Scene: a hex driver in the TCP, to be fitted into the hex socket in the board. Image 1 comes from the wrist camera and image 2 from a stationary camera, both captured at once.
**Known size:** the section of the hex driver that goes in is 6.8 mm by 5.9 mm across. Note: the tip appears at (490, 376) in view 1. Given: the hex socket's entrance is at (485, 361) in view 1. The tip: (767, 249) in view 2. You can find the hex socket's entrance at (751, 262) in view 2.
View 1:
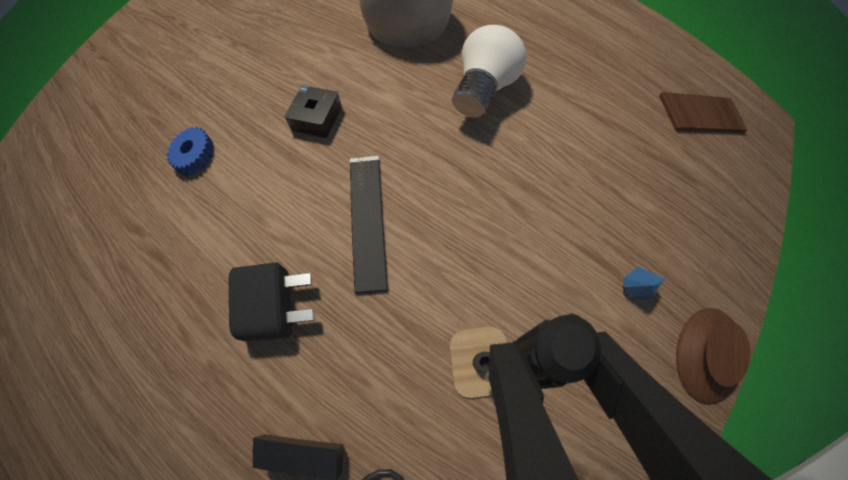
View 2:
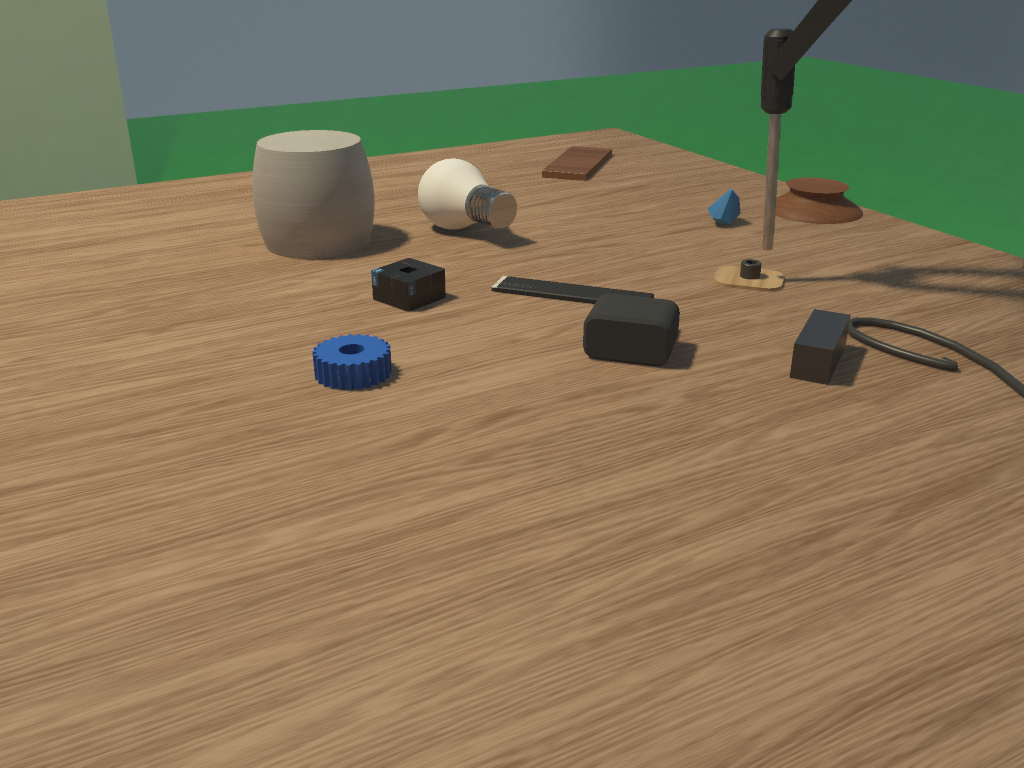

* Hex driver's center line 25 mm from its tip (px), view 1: (498, 374)
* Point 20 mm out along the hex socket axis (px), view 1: (491, 360)
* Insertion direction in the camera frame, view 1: [-0.01, 0.33, 0.94]
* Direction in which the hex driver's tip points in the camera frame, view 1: [0.00, 0.38, 0.92]
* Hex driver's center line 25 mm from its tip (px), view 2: (770, 209)
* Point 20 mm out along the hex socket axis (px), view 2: (755, 231)
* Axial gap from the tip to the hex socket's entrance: 0.0094 m
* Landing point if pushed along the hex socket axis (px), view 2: (765, 263)
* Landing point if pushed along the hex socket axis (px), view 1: (487, 376)

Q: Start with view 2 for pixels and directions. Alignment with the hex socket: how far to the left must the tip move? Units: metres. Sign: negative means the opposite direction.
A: +0.0087

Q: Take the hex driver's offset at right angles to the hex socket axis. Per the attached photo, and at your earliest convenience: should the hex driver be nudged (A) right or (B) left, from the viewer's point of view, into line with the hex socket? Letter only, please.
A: B

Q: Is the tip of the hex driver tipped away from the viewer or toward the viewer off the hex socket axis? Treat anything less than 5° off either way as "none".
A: none

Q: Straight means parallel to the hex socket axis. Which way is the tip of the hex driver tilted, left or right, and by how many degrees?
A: Right, 3.1 degrees

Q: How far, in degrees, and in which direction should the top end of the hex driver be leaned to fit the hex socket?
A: 3.1° to the right
